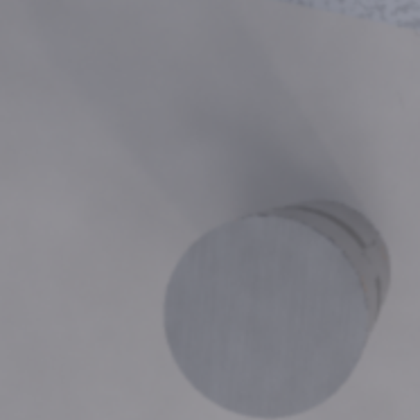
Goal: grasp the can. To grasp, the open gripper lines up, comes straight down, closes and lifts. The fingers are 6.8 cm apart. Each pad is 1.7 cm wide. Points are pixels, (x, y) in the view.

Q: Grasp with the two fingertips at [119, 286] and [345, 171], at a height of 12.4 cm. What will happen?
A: It slips out as the fingers close.
